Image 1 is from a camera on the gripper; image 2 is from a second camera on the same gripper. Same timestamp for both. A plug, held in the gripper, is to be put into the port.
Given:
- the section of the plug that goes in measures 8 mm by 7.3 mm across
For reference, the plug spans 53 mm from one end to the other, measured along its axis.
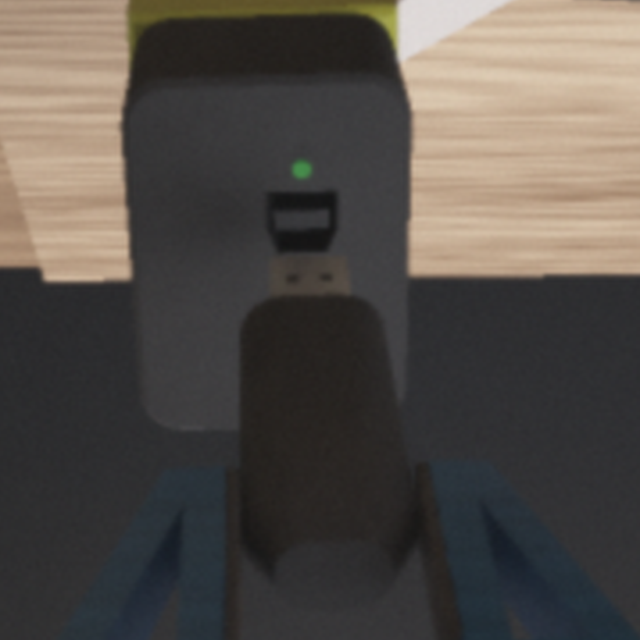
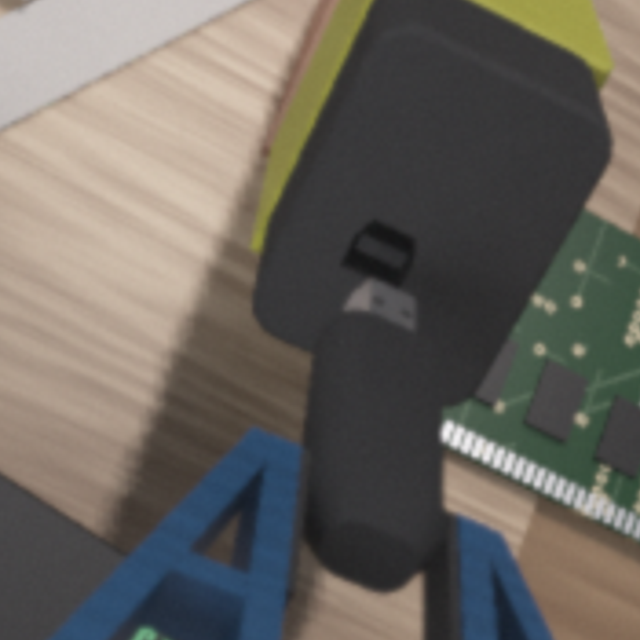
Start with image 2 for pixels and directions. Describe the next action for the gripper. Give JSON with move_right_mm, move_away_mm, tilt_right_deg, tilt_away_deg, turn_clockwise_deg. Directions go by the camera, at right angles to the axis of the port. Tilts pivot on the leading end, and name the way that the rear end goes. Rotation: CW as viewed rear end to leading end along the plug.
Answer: {"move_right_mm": 0.0, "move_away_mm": 0.0, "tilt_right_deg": 0, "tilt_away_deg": 0, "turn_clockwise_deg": 0}
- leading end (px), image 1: (307, 286)
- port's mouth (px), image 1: (302, 222)
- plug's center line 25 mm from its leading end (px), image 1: (317, 401)
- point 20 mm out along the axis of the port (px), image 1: (308, 297)
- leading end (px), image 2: (379, 312)
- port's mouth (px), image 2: (381, 254)
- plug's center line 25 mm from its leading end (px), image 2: (374, 413)
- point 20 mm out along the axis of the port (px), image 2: (378, 321)
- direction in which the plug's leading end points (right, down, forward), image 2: [0.00, -0.54, 0.84]
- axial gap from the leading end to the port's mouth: 17.5 mm
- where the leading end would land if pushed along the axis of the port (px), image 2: (382, 254)
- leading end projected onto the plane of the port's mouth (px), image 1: (301, 222)

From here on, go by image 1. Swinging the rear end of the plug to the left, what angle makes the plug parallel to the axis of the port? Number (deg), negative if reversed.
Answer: +0.1
